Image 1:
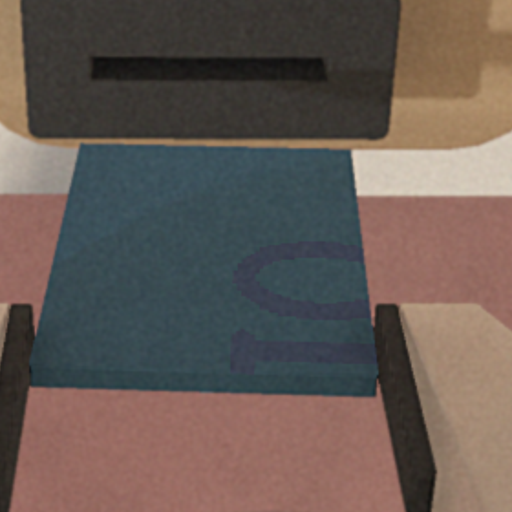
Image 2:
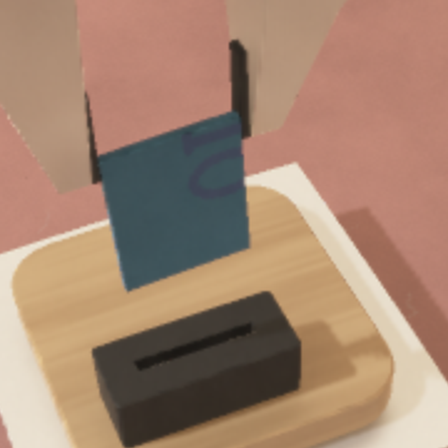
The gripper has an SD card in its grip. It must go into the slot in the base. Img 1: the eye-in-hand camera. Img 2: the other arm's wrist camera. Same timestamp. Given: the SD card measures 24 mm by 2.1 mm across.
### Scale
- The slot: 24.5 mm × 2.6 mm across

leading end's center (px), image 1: x=215, y=155
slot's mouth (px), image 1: x=209, y=69
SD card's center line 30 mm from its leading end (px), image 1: x=203, y=364
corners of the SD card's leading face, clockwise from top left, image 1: x=80, y=141, x=351, y=147, x=349, y=168, x=81, y=162
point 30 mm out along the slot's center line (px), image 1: x=216, y=215
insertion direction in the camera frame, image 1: [0.00, -0.52, 0.85]
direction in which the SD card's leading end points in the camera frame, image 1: [0.05, -0.55, 0.83]
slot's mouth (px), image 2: x=195, y=345
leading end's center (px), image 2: x=187, y=266
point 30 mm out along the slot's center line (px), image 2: x=185, y=234
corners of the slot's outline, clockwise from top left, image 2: x=134, y=361, x=251, y=321, x=256, y=330, x=138, y=370
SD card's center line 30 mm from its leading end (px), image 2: x=169, y=144
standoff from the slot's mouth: 2.10 cm
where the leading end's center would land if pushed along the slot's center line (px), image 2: x=194, y=341
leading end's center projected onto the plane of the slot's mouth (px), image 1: x=210, y=60
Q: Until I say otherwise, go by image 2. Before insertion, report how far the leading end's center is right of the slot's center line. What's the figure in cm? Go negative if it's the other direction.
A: -0.02
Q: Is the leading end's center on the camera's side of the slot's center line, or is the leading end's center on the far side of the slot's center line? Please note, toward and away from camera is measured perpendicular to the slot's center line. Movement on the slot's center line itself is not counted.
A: far side
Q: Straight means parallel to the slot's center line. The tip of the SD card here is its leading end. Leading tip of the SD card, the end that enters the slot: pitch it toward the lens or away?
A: Toward the lens
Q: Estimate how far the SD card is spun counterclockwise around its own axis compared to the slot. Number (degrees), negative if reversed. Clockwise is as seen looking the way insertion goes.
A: 0
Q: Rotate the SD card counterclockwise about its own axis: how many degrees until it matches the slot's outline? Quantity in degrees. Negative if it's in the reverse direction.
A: 0
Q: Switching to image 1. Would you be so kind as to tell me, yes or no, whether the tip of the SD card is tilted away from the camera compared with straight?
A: No
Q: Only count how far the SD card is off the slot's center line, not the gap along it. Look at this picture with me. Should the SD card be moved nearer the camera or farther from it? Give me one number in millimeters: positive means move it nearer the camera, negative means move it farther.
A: -1.0 mm
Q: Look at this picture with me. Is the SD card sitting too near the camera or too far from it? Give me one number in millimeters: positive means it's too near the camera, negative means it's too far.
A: +1.0 mm
